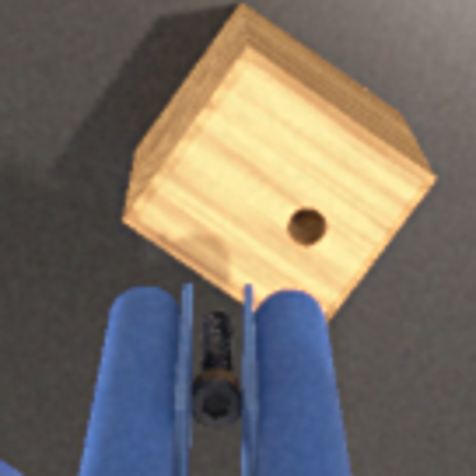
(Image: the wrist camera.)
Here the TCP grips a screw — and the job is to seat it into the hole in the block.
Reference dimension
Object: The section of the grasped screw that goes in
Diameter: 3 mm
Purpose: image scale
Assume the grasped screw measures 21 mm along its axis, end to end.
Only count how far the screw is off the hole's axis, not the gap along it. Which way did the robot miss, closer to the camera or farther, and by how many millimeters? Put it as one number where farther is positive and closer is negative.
+6.0 mm
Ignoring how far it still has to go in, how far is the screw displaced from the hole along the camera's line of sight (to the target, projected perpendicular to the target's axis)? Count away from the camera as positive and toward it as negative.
+6.0 mm
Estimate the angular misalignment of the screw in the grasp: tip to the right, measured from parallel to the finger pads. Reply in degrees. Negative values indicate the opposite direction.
0.0
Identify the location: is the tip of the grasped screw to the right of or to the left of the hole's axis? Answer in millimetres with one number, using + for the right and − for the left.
-9.8
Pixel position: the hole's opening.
(307, 227)
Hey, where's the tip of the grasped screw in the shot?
(217, 323)
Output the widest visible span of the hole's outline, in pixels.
40
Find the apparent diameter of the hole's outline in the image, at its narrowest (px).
38
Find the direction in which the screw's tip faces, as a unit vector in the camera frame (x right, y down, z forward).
[0.04, -0.25, 0.97]
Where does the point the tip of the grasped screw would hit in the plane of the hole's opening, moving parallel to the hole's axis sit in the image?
(217, 293)
